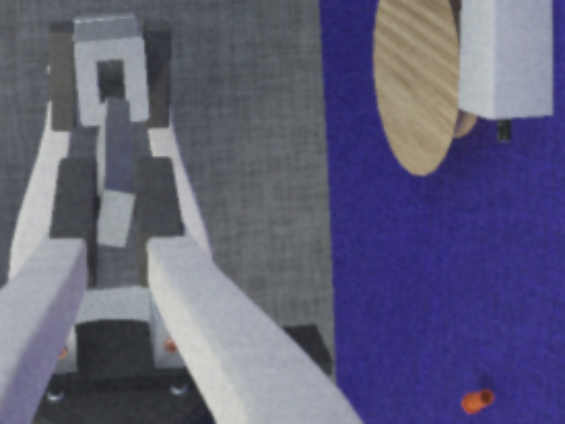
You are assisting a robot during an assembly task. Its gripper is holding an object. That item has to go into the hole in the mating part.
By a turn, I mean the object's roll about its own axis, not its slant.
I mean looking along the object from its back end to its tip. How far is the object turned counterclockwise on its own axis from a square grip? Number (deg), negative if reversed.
-11.5

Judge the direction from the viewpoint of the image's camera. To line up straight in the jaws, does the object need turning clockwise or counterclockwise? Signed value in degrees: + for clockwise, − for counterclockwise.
-11.5

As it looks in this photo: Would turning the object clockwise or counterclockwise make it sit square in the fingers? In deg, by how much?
Counterclockwise, 11.5°
